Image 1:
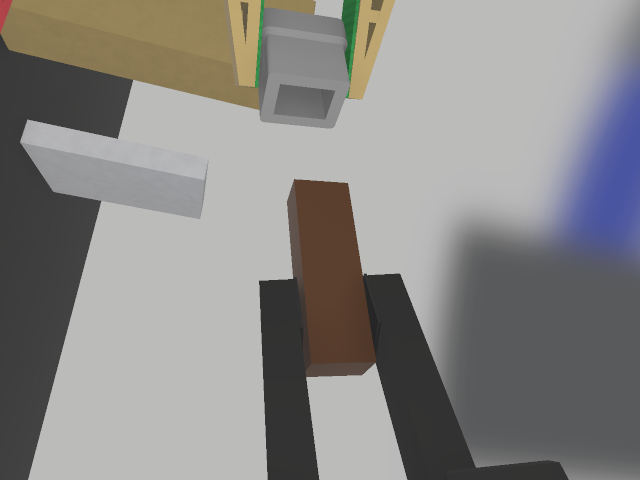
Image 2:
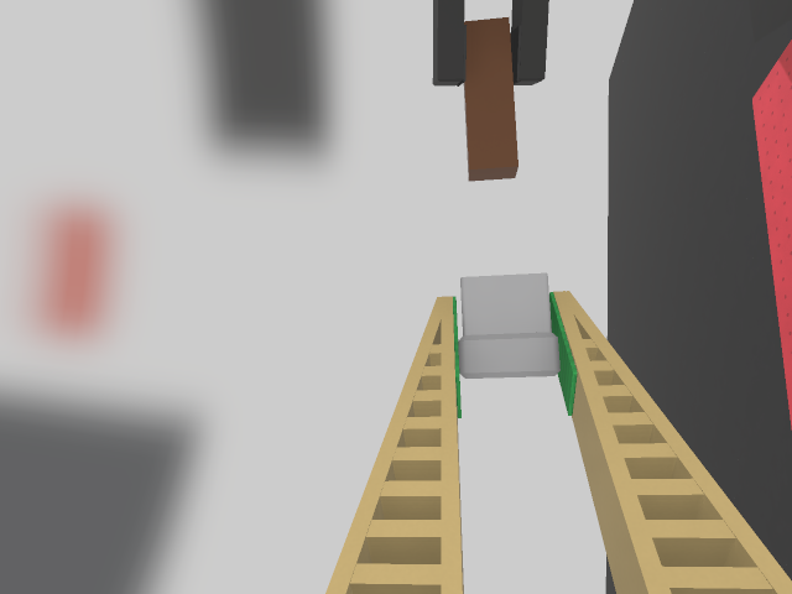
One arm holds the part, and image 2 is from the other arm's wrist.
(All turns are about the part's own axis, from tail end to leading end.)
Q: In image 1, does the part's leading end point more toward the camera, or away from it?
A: away

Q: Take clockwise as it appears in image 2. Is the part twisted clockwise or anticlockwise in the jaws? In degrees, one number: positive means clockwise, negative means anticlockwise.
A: -8.9
